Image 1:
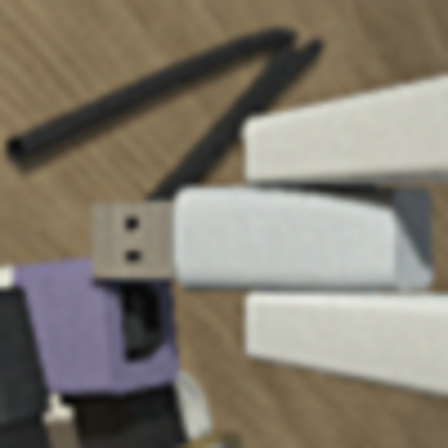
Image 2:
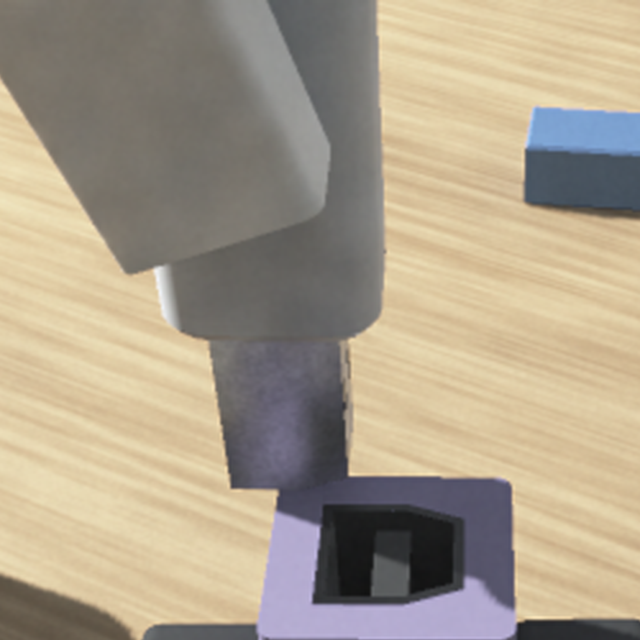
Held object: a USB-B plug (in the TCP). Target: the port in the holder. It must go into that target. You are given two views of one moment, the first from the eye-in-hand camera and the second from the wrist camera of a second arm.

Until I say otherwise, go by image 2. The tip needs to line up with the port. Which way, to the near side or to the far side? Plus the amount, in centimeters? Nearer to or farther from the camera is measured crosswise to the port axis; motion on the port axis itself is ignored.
Near side, 1.0 cm

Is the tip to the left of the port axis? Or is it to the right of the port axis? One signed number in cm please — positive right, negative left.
-0.6

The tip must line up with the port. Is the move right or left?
Right

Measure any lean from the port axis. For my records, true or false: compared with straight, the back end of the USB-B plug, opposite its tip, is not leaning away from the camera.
True

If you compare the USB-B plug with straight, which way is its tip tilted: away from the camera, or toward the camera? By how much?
Away from the camera, 6 degrees

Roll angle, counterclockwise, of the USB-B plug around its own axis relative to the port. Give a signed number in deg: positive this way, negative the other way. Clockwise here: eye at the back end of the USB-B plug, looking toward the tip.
0
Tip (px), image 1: [108, 240]
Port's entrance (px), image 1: [142, 320]
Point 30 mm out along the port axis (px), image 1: [379, 300]
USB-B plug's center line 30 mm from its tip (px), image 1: [355, 238]
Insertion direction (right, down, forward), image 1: [-0.87, 0.11, 0.49]
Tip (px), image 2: [294, 450]
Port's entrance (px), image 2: [391, 553]
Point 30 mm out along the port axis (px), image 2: [368, 24]
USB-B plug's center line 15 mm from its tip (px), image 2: [272, 241]
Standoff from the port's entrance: 0.1 cm
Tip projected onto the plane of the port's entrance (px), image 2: [295, 460]
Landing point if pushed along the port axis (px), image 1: [103, 240]
